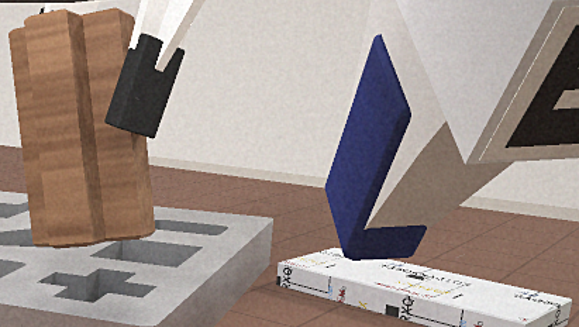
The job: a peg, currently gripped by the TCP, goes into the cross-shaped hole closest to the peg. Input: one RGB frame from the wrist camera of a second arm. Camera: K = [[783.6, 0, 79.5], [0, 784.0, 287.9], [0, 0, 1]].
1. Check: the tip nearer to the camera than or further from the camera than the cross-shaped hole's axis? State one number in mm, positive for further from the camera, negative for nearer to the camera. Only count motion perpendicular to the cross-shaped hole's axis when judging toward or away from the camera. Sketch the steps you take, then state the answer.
Tip at [94, 241], cross-shaped hole at [96, 284]
Gap along the axis ≈ 14.5 mm
Pushed straight in, it lands at [93, 286]
Its miss has a component of 2.0 px nearer to the camera
Scale that way ≈ 0.91 px/mm
Offset = 2.0 / 0.91 = 2.2 mm
Answer: -2.2
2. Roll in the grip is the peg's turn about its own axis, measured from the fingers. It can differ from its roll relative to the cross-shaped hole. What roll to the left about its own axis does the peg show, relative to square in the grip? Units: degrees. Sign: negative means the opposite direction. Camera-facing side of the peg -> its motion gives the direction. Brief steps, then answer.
Across its tip, its midline runs from [46, 245] to [145, 237]
Square in the fingers, that would run from [63, 242] to [129, 240]
So it's rolled about 29° to the right
Answer: -29
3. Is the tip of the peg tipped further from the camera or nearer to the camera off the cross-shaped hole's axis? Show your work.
If it were straight, the peg would be seen about 77° from end-on
It's seen about 86° from end-on
Its upper end leans 86 - 77 = 9° further from the camera, so its tip points nearer to the camera
Answer: nearer
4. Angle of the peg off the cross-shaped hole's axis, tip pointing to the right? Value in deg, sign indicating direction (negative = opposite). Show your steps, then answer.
Tip at [94, 241]
50 mm back along its center line: [76, 77]
If it were straight, that would be at [97, 74]
The difference has a component of 21.5 px to the left
At about 3.37 px/mm, that's 21.5 / 3.37 = 6.4 mm
Its upper end leans asin(6.4 / 50) = 7° that way, so its tip points to the right
Answer: 7
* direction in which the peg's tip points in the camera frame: [0.11, 0.99, 0.12]
